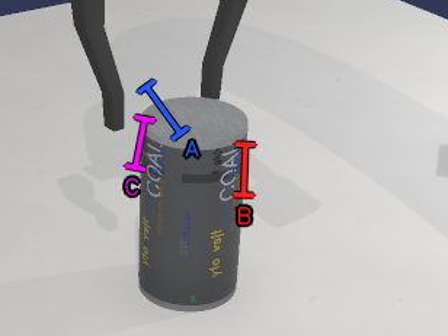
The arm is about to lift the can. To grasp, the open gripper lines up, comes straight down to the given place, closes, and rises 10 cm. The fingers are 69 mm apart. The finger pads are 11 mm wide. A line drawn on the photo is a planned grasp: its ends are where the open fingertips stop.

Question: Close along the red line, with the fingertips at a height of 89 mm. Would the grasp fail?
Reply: Yes.
